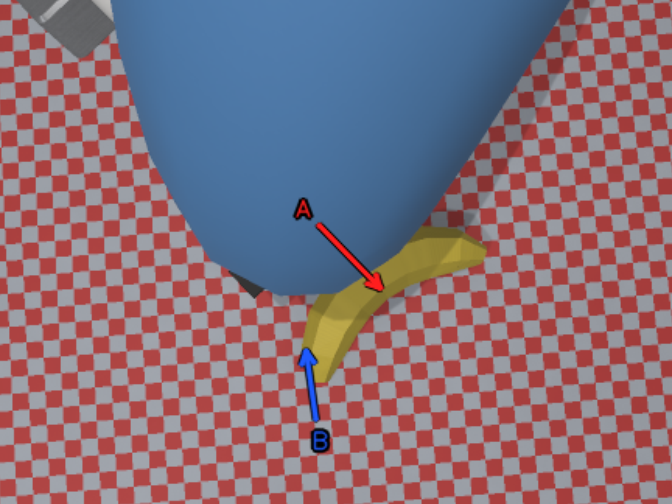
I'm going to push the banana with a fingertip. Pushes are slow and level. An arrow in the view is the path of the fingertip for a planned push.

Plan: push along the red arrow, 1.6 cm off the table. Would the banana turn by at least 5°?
No.
